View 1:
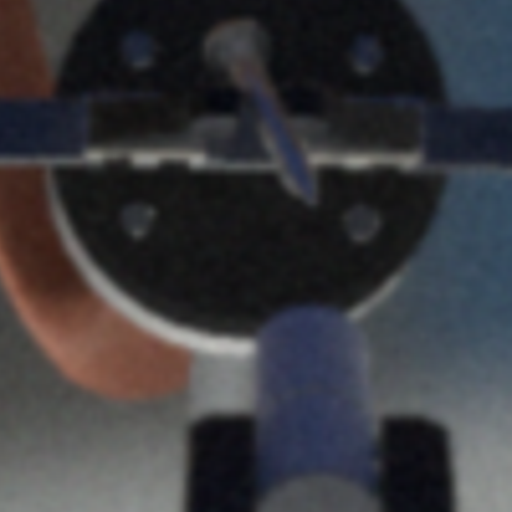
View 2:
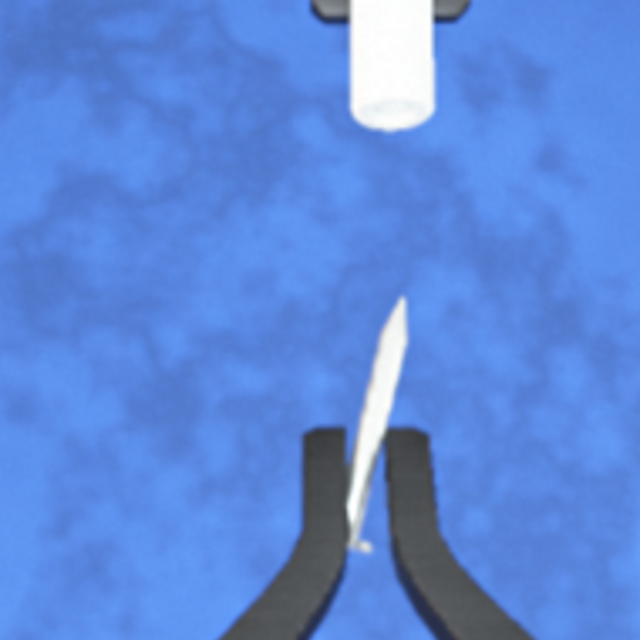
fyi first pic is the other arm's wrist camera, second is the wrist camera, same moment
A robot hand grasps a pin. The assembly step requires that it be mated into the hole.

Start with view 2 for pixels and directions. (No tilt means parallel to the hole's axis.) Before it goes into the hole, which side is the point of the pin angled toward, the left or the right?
It's angled toward the right.
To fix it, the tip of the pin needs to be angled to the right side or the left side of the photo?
It needs to be angled to the left side.
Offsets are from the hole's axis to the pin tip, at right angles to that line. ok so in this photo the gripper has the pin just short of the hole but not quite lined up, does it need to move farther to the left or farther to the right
farther to the left
